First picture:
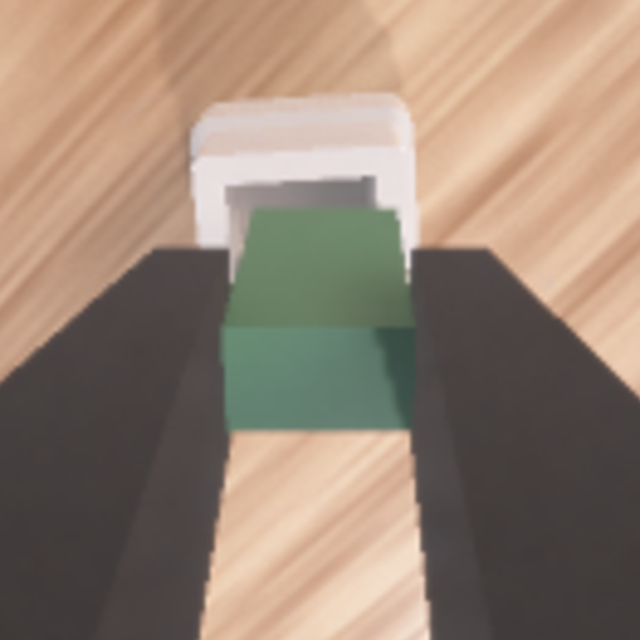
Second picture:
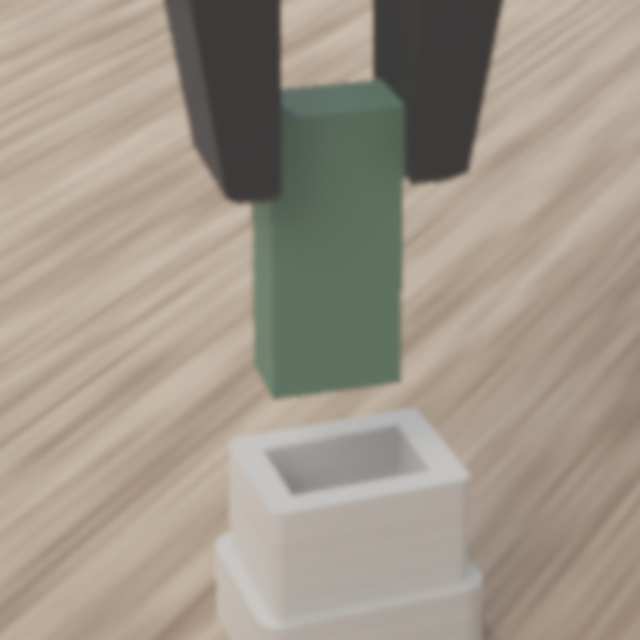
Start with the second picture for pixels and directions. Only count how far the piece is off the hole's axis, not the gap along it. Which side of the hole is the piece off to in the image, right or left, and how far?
Left, 3 mm

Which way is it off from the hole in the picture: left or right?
Left

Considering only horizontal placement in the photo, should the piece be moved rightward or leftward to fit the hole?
It should be moved rightward.

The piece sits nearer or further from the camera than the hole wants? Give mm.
Nearer, 2 mm.

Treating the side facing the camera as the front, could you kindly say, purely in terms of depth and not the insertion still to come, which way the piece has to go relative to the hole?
Toward the back

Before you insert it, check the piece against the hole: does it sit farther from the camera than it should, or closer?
Closer

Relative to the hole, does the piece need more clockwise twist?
No.
